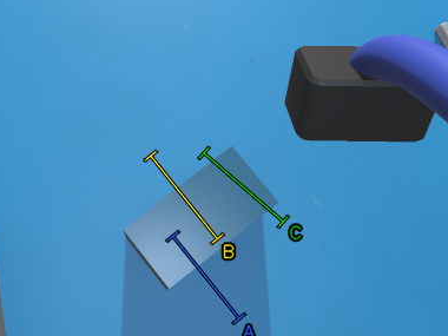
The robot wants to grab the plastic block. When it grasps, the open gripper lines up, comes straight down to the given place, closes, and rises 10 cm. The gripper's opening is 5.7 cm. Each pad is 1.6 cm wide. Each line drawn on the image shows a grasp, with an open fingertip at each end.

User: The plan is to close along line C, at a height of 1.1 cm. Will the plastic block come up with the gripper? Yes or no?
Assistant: Yes
